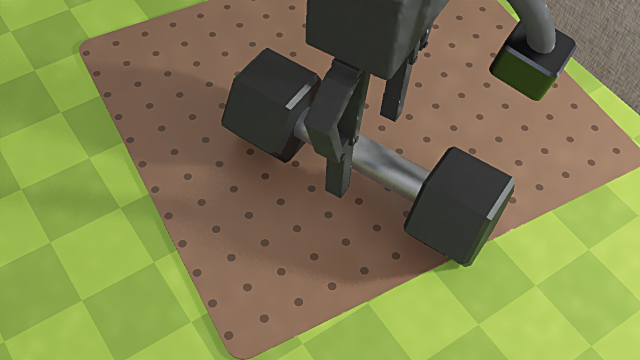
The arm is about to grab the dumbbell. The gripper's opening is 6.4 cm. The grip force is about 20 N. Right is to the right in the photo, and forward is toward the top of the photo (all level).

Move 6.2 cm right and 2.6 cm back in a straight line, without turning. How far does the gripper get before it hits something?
About 4.3 cm
